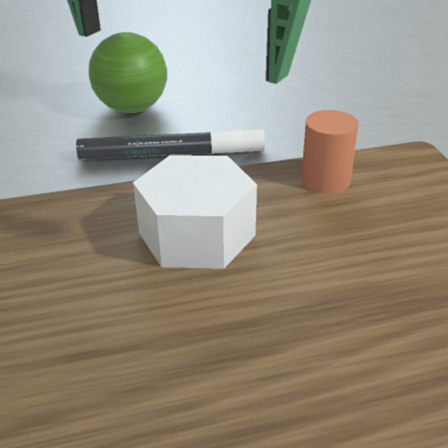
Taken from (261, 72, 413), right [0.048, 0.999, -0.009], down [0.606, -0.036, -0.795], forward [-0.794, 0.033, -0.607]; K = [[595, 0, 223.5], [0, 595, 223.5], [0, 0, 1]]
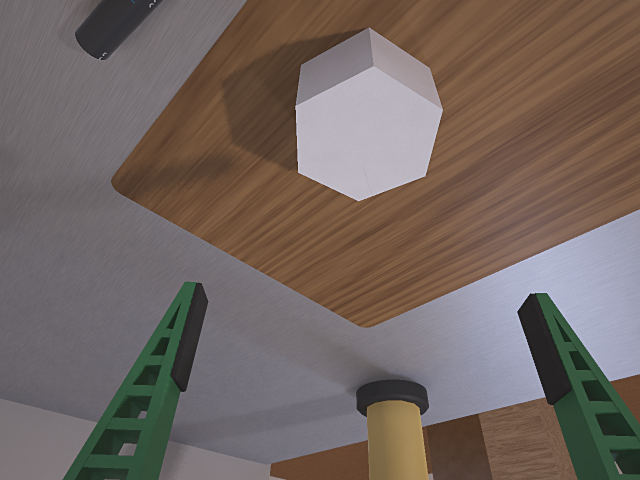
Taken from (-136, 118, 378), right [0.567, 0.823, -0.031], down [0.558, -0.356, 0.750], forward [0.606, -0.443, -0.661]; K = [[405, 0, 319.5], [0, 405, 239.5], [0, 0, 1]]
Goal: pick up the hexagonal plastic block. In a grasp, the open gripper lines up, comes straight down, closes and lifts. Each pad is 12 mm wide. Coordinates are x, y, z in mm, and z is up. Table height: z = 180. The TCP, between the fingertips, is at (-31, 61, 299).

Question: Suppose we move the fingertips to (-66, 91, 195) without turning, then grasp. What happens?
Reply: A finger catches its edge, and pushes it aside.

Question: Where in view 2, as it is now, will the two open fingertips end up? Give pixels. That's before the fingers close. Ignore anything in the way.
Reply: (246, 32) and (500, 38)

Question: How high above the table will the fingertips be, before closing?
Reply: 15 mm
